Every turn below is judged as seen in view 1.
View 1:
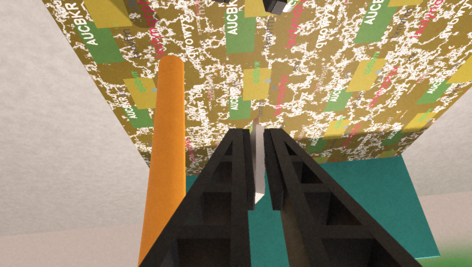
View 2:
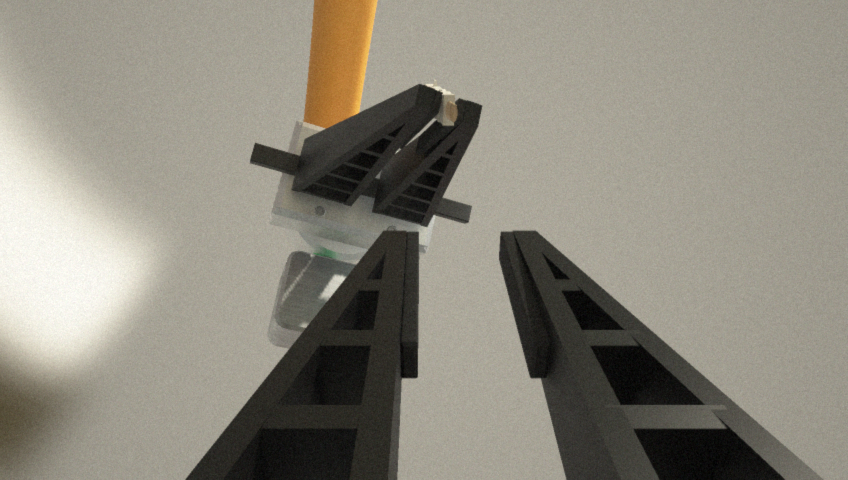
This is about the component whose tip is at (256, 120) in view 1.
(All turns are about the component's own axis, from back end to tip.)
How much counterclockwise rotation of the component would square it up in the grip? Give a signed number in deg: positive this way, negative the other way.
+18
